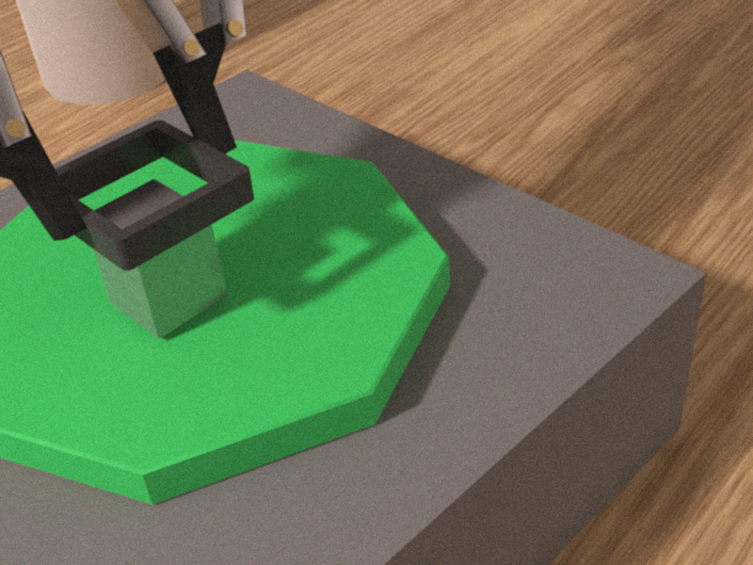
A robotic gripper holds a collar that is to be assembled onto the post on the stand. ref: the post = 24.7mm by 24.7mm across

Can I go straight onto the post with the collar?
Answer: Yes. It's lined up and straight, so slide it straight on.
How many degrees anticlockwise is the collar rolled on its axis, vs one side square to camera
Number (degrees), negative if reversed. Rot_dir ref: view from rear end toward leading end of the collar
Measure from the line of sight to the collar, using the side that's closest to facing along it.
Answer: 27
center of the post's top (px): [144, 208]
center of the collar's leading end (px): [148, 205]
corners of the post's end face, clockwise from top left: [91, 211], [153, 178], [197, 204], [134, 240]
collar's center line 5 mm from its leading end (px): [144, 189]
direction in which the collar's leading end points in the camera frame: [0.06, 0.77, 0.63]
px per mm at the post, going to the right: 3.7
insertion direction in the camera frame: [0.07, 0.77, 0.63]
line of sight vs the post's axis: 58°
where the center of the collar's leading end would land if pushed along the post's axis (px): [148, 206]
